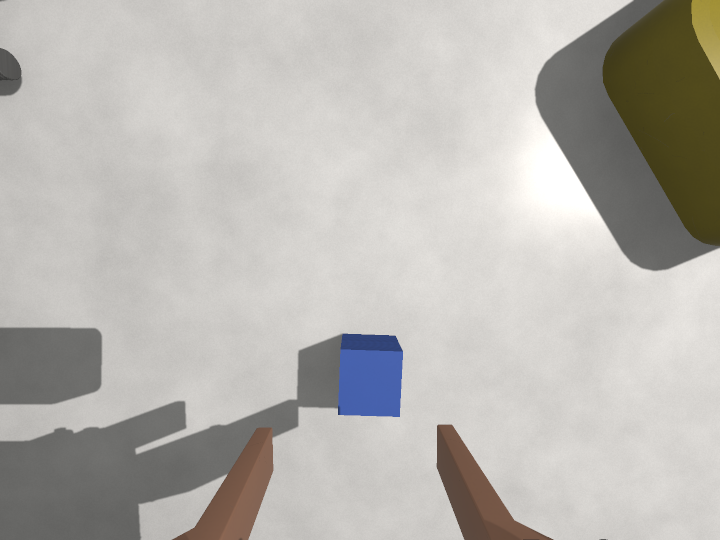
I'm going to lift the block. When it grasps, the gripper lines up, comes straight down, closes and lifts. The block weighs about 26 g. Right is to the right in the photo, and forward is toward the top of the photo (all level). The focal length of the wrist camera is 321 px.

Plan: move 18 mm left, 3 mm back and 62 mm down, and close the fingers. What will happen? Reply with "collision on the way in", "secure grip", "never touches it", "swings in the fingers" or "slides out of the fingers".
collision on the way in
